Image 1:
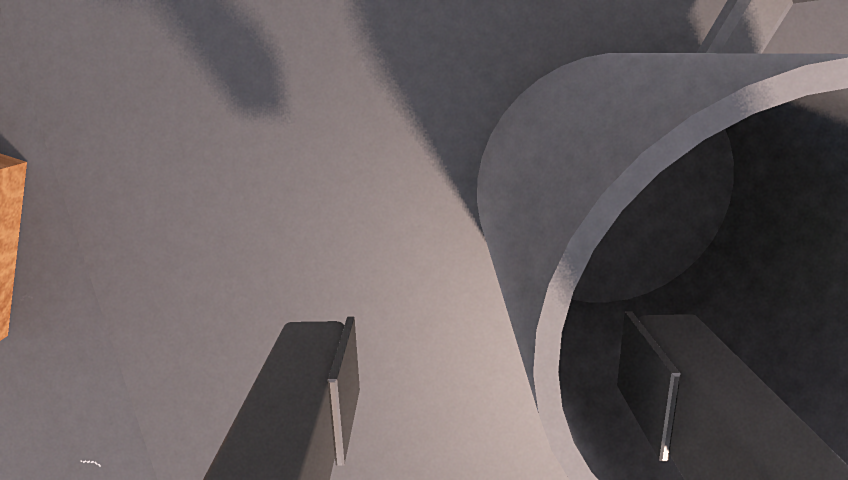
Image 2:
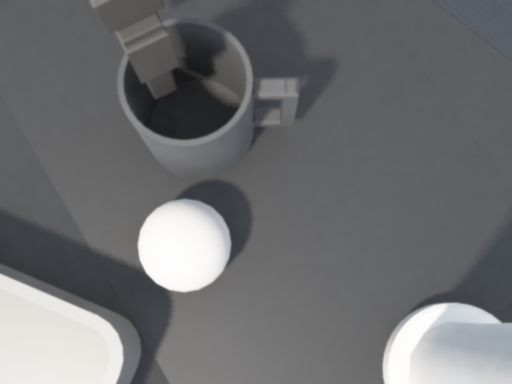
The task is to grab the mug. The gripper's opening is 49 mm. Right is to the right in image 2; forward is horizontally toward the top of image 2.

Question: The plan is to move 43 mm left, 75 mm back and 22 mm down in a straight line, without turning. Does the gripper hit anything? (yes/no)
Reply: yes
